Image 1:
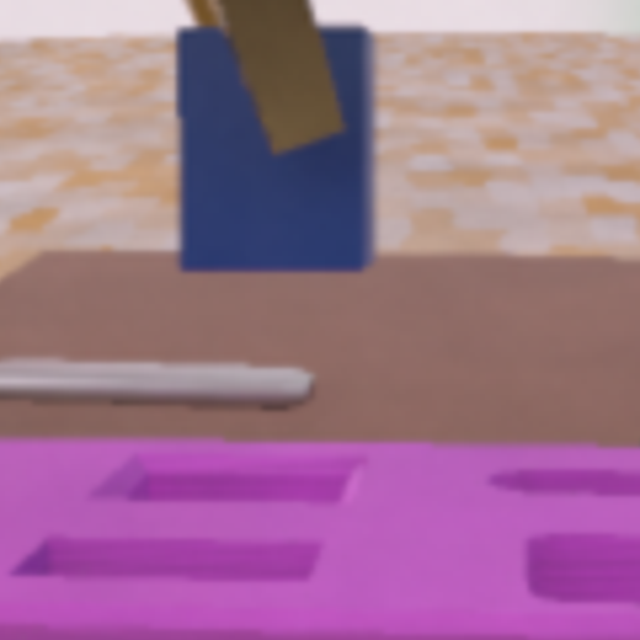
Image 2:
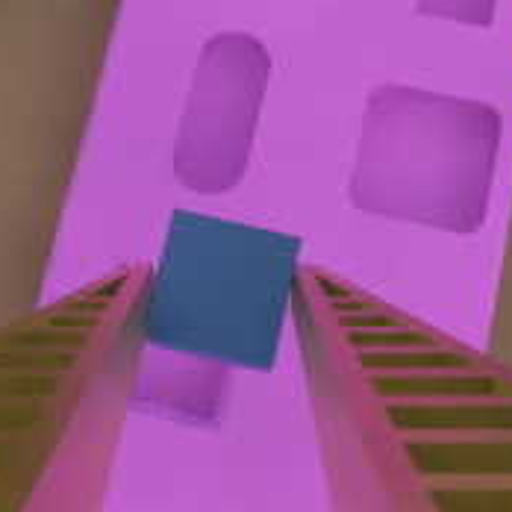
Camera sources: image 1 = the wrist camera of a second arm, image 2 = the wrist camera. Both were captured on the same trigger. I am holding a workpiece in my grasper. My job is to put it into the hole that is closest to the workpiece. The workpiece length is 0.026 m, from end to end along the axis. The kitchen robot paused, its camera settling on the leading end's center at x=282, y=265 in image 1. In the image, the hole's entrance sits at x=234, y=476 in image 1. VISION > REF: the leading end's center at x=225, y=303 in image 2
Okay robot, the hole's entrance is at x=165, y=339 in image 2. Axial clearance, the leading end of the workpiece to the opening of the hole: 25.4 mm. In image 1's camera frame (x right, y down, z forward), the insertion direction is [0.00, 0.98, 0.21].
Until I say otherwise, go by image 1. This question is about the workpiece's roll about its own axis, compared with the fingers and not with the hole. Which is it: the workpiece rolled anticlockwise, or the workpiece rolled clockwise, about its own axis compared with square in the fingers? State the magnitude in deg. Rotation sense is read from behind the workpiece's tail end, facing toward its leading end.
Clockwise, 13°

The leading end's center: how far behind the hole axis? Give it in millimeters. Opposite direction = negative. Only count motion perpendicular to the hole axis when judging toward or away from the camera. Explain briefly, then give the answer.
Leading end at x=282, y=265, hole at x=234, y=476
Gap along the axis ≈ 25.4 mm
Pushed straight in, it lands at x=283, y=495
Its miss has a component of 19.1 px toward the viewer
Scale that way ≈ 1.65 px/mm
Offset = 19.1 / 1.65 = 11.6 mm
Answer: -11.6
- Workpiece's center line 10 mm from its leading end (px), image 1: x=281, y=173
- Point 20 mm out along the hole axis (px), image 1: x=232, y=306
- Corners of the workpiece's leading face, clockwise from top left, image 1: x=178, y=272, x=208, y=260, x=377, y=260, x=364, y=271
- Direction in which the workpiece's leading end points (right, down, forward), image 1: [0.00, 0.98, 0.21]
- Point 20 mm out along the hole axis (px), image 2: x=156, y=331
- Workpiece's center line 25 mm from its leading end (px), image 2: x=222, y=287
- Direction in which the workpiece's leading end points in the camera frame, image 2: [0.01, 0.22, 0.98]
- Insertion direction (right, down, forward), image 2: [0.01, 0.22, 0.98]
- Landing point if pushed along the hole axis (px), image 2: x=227, y=315
